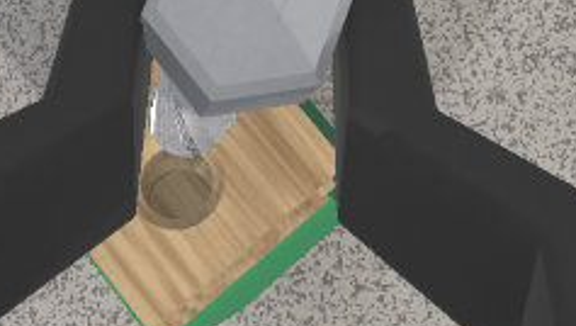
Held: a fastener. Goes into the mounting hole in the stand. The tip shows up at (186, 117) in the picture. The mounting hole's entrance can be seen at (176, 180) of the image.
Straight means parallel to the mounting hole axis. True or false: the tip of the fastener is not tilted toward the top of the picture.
False

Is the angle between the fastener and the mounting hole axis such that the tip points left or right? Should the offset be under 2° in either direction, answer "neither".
left

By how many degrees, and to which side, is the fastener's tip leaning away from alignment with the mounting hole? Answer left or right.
6 degrees, left

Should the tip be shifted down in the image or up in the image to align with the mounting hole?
down

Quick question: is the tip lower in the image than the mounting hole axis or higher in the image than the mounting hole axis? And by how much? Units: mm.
4.0 mm higher

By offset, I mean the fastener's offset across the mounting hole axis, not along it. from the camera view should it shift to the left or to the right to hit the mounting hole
to the left

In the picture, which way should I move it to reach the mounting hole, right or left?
left
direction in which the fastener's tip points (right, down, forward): [-0.16, 0.32, 0.93]
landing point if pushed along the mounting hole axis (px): (192, 156)
